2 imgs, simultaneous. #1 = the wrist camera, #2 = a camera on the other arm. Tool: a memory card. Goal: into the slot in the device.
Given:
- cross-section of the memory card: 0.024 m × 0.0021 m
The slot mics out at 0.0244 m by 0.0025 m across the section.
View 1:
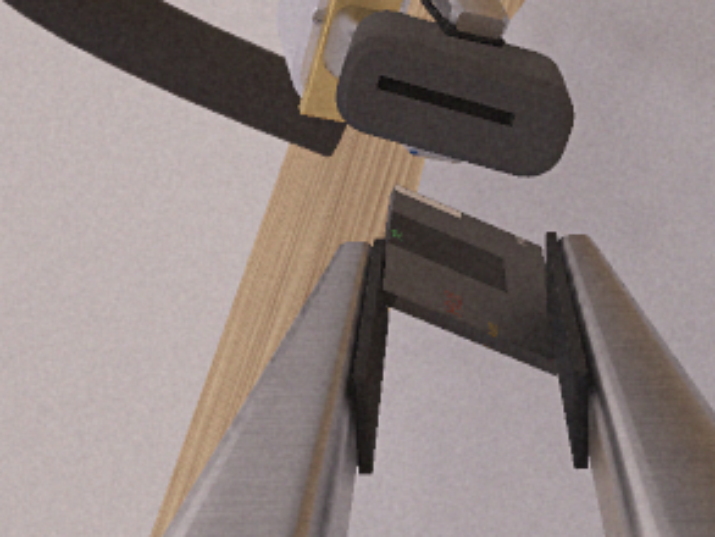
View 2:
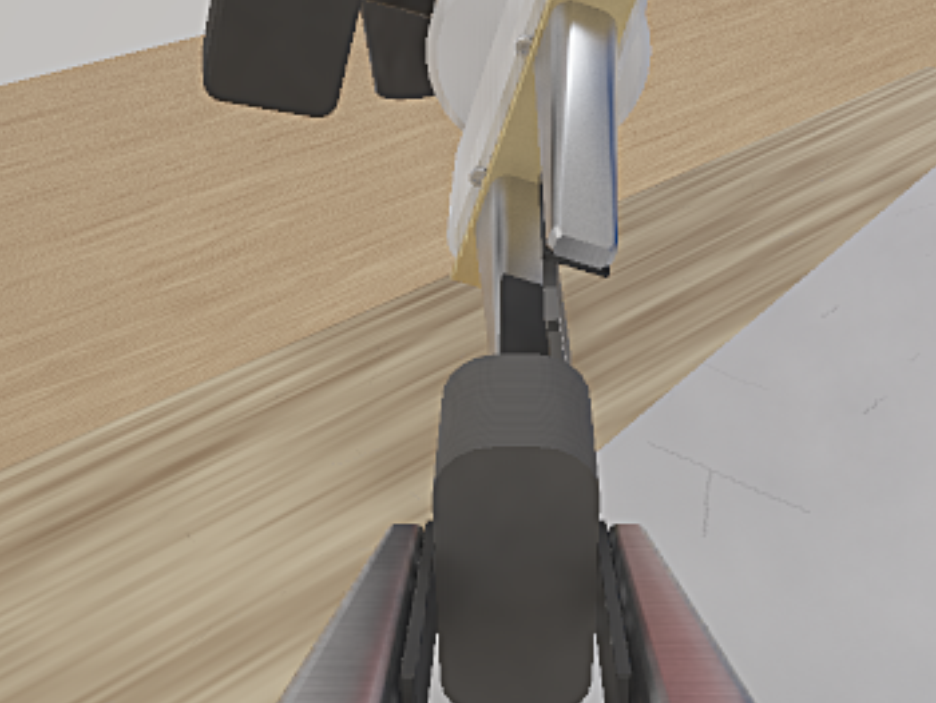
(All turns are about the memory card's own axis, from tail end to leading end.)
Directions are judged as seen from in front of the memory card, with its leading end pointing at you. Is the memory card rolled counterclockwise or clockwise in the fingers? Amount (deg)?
Counterclockwise, 27°
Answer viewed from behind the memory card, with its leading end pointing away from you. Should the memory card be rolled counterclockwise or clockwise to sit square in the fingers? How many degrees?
Counterclockwise, 27°
